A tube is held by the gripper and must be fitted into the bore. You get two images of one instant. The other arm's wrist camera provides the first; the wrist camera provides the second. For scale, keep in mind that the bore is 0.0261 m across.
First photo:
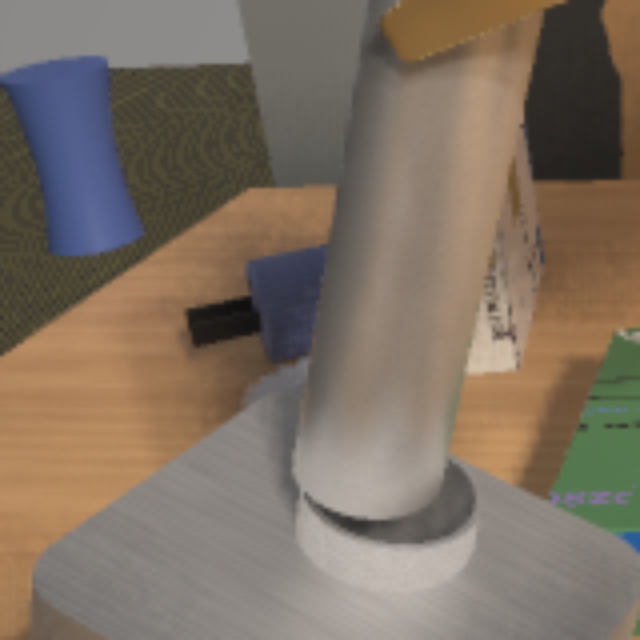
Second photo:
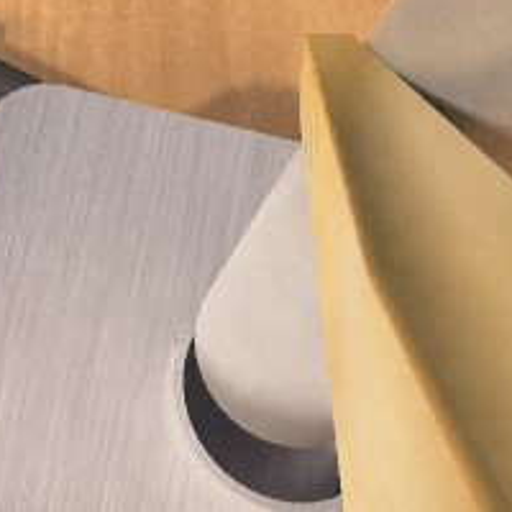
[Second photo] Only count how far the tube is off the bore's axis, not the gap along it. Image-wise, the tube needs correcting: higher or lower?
Lower
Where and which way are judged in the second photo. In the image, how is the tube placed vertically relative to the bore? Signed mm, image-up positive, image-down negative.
+4.7 mm
